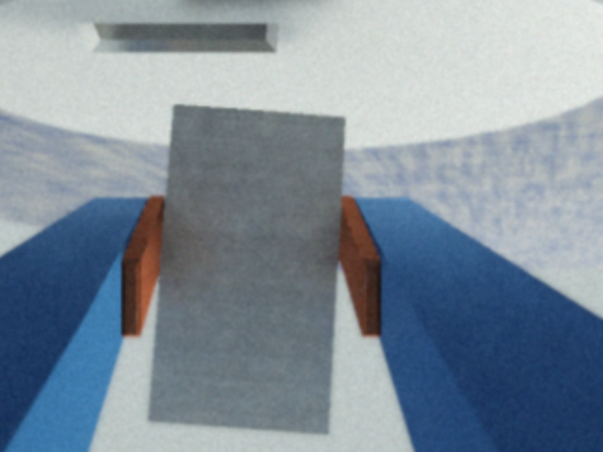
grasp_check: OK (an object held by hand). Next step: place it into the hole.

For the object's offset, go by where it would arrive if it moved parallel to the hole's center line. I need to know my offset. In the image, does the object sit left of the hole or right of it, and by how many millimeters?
Right of it, 10.5 mm

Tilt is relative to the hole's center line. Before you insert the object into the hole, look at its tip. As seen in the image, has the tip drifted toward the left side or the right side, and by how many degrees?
The right side, 3 degrees

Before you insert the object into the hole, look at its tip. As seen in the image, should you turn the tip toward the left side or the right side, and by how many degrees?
The left side, 3 degrees

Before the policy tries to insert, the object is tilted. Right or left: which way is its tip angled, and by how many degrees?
Right, 3 degrees

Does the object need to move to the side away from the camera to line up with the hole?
No

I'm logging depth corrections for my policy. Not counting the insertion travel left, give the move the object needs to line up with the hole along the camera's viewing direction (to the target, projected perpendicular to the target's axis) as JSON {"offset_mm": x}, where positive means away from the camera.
{"offset_mm": -2.9}

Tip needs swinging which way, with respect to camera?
Away from the camera.

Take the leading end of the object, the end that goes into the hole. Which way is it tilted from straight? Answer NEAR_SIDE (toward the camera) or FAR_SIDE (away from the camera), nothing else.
NEAR_SIDE

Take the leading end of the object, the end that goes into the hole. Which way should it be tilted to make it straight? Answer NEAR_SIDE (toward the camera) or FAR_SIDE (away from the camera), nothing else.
FAR_SIDE
